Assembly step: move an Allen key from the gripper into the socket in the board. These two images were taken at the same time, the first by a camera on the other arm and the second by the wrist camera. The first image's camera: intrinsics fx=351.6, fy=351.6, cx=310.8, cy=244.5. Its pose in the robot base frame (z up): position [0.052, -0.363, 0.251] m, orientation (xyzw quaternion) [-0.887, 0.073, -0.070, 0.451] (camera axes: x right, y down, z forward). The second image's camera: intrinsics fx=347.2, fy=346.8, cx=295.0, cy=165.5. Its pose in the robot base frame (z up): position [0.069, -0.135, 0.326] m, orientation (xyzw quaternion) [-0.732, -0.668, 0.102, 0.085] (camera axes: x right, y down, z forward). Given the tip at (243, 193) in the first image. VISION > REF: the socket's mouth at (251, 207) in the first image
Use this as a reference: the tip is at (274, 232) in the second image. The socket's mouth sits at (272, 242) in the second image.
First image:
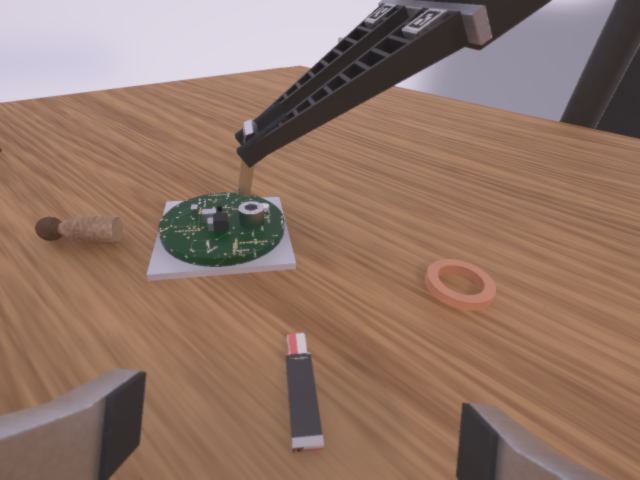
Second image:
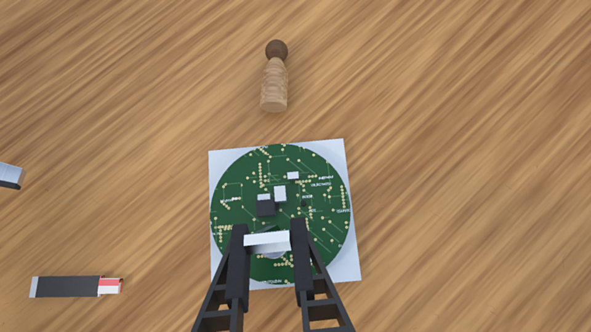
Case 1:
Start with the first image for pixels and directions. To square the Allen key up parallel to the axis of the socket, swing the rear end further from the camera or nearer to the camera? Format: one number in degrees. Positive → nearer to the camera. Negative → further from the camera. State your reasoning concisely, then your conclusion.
Tip at (243, 193)
30 mm back along its center line: (249, 152)
If it were straight, that would be at (240, 149)
The difference has a component of 1.6 px nearer to the camera
At about 0.61 px/mm, that's 1.6 / 0.61 = 2.6 mm
Its rear end leans asin(2.6 / 30) = 5° that way, so its tip points further from the camera
Answer: -5
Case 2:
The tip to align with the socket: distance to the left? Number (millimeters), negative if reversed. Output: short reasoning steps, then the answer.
Tip at (243, 193), socket at (251, 207)
Gap along the axis ≈ 9.2 mm
Pushed straight in, it lands at (244, 206)
Its miss has a component of 6.9 px to the left
Scale that way ≈ 1.51 px/mm
Offset = 6.9 / 1.51 = 4.6 mm
Answer: -4.6
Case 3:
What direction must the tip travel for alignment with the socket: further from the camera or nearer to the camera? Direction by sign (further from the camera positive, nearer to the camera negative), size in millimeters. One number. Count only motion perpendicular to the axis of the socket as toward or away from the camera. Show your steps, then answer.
Tip at (243, 193), socket at (251, 207)
Gap along the axis ≈ 9.2 mm
Pushed straight in, it lands at (244, 206)
Its miss has a component of 1.4 px further from the camera
Scale that way ≈ 0.74 px/mm
Offset = 1.4 / 0.74 = 1.9 mm
Answer: -1.9
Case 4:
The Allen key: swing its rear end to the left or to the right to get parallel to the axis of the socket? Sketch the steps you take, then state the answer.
Tip at (243, 193)
30 mm back along its center line: (249, 152)
If it were straight, that would be at (240, 149)
The difference has a component of 8.5 px to the right
At about 1.67 px/mm, that's 8.5 / 1.67 = 5.1 mm
Its rear end leans asin(5.1 / 30) = 10° that way, so its tip points to the left
Answer: Left
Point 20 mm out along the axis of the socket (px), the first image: (249, 179)
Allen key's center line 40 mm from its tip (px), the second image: (257, 243)
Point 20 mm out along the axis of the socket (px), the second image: (268, 240)
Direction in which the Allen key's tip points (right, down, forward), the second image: [0.11, 0.09, 0.99]
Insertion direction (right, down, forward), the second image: [0.04, 0.26, 0.96]
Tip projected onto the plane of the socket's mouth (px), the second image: (275, 234)
